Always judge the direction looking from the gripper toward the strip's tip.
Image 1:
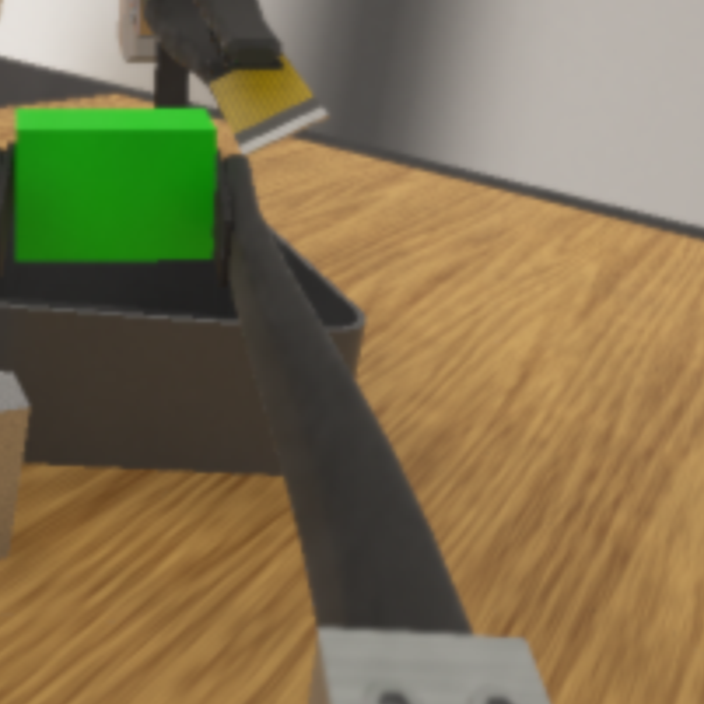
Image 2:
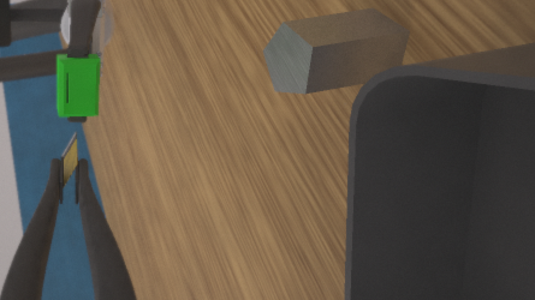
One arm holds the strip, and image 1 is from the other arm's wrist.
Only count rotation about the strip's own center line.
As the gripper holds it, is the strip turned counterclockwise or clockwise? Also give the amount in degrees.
Clockwise, 28°

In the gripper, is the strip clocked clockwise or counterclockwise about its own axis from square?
Clockwise

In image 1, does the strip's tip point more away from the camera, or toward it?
Toward
